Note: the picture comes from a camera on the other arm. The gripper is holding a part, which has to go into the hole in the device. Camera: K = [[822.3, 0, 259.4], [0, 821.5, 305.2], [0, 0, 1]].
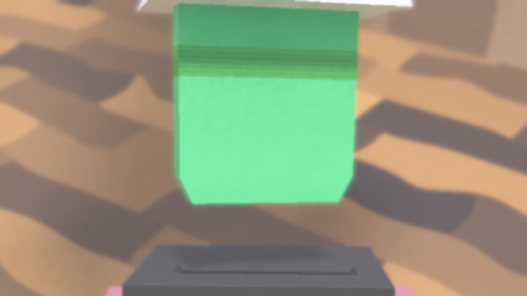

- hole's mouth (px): x=265, y=269
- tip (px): x=263, y=200
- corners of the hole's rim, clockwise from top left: x=183, y=265, x=348, y=266, x=351, y=273, x=179, y=271
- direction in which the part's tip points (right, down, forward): [-0.02, 0.97, 0.24]
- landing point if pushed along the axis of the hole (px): x=263, y=272
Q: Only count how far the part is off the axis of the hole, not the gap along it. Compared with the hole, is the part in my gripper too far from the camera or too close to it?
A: It's too close to the camera.
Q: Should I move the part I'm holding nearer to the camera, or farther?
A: I should move it farther.
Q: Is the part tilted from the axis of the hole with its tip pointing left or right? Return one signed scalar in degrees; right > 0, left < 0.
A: -1
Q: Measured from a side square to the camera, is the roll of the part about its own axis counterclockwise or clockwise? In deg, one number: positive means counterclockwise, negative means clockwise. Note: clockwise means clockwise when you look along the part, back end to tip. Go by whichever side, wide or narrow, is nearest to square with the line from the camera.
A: 14
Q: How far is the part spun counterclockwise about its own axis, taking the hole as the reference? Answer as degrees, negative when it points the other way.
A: 16
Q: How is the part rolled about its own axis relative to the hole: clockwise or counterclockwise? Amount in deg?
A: 16° counterclockwise
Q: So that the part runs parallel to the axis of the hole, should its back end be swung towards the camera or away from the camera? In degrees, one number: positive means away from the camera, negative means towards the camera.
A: 0
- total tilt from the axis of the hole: 1°
